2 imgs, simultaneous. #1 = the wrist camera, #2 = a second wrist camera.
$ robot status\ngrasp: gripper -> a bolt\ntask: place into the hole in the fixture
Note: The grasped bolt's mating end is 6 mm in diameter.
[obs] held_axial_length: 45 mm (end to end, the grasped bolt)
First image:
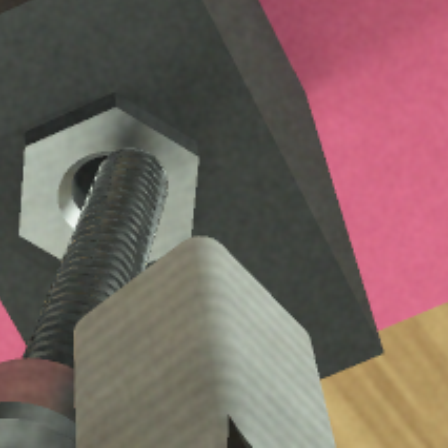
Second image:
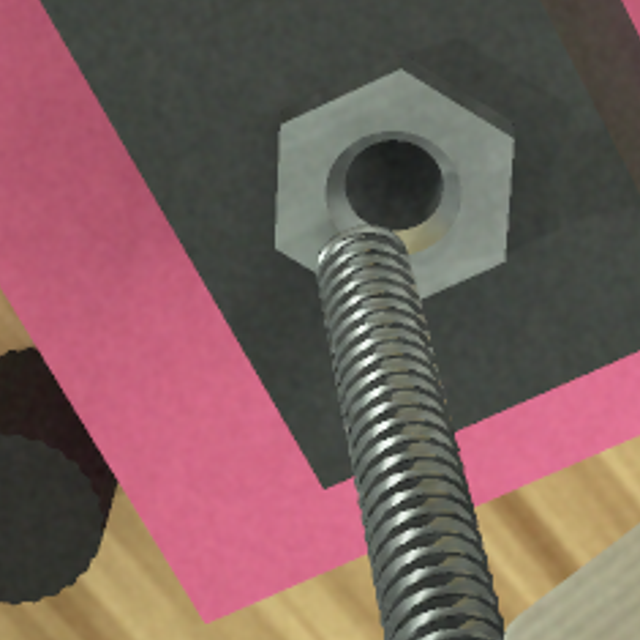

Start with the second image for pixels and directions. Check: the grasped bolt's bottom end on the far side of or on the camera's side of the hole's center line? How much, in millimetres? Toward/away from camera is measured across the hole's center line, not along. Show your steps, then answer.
The second image: tip at (361, 261), hole at (393, 194)
The first image: tip at (133, 180), hole at (108, 196)
Let g be the gap along the axis, d the offset away from the second image's camera, and s the offset to the right in the second image
s ≈ -1.6 mm
In the second image it looks 4.2 mm out along the axis: 0.45 g + 0.89 d + 0.01 s = 4.2
In the first image it looks -1.1 mm out along the axis: 0.55 g - 0.82 d - 0.13 s = -1.1
Solving: g = 2.7 mm, d = 3.4 mm
Answer: far side, 3.4 mm

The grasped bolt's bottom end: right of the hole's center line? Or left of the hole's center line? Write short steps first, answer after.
Tip at (361, 261), hole at (393, 194)
Gap along the axis ≈ 2.6 mm
Pushed straight in, it lands at (363, 240)
Its miss has a component of 25.1 px left
Scale that way ≈ 15.93 px/mm
Offset = 25.1 / 15.93 = 1.6 mm
Answer: left

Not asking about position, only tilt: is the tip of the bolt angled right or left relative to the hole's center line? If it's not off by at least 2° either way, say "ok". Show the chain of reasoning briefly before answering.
Tip at (361, 261)
20 mm back along its center line: (415, 502)
If it were straight, that would be at (341, 449)
The difference has a component of 78.5 px right
At about 19.01 px/mm, that's 78.5 / 19.01 = 4.1 mm
Its tail end leans asin(4.1 / 20) = 12° that way, so its tip points left
Answer: left

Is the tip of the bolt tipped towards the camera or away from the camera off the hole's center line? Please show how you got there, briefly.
If it were straight, the bolt would be seen about 29° from end-on
It's seen about 39° from end-on
Its tail end leans 39 - 29 = 10° away from the camera, so its tip points towards the camera
Answer: towards
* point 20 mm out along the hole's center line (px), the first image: (118, 359)
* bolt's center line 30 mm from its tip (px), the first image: (67, 369)
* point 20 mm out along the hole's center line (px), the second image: (379, 367)
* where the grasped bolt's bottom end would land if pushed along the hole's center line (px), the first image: (131, 162)
